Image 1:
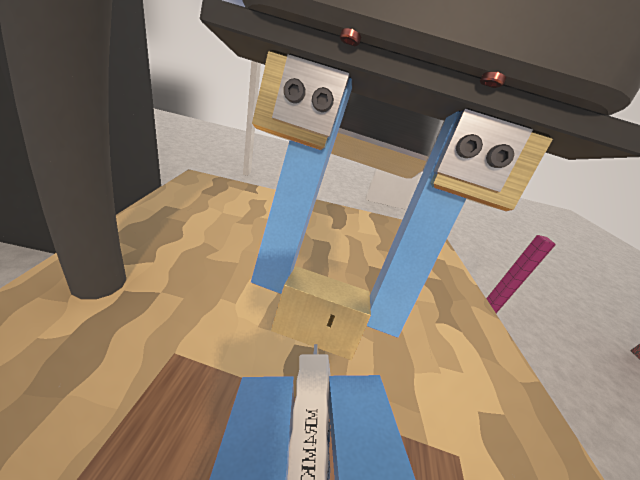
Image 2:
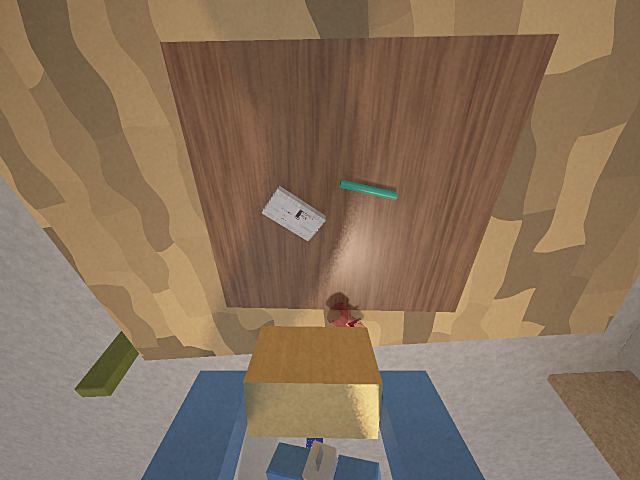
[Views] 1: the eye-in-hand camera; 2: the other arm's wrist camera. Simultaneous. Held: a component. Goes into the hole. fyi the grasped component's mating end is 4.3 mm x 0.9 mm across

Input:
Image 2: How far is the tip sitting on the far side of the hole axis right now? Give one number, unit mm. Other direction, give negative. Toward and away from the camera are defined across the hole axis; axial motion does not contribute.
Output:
-0.2

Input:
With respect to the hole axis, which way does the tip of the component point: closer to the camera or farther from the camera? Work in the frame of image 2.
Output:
Closer

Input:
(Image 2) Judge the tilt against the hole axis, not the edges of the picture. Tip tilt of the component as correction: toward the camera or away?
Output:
As correction, the tip should be tilted 9° away from the camera.

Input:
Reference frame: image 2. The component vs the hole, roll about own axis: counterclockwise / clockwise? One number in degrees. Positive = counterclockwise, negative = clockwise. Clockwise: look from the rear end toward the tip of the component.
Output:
+21

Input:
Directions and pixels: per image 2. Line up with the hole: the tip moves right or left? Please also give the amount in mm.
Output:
2.5 mm right

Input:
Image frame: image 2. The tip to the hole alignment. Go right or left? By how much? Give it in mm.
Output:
2.5 mm right

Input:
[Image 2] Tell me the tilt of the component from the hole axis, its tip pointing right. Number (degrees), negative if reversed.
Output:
-8
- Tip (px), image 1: (316, 349)
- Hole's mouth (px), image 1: (330, 321)
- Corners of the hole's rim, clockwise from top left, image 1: (330, 314), (335, 315), (330, 327), (326, 326)
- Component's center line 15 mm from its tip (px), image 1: (313, 404)
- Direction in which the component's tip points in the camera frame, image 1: [0.06, -0.46, 0.89]
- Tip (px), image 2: (316, 451)
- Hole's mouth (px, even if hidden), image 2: (326, 410)
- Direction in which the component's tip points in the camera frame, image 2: [-0.15, -0.89, -0.43]
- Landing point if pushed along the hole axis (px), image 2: (317, 410)
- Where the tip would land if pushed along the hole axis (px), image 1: (323, 318)

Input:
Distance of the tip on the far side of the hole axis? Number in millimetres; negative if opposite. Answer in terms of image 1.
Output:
-0.5

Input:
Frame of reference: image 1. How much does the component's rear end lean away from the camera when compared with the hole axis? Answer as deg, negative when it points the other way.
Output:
+10
